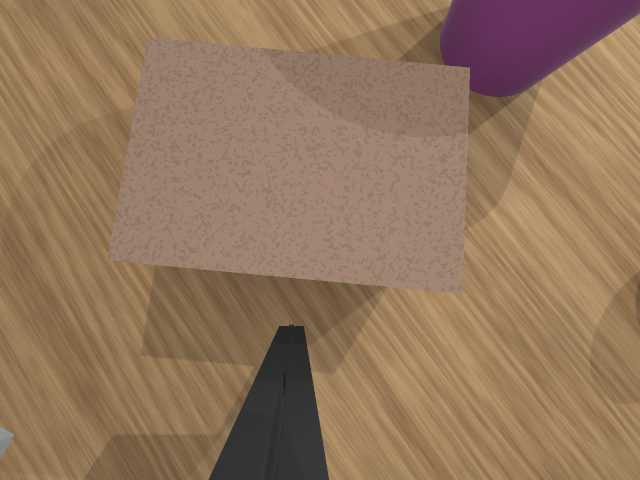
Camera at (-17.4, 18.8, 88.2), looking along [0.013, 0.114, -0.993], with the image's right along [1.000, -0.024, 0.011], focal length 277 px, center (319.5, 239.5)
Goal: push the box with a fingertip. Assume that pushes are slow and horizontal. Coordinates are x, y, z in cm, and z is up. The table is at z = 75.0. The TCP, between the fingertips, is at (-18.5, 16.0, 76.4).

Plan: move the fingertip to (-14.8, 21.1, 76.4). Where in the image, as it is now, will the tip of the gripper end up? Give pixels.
(376, 216)

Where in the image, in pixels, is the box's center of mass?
(303, 195)

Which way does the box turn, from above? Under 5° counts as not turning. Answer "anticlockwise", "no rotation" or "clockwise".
anticlockwise
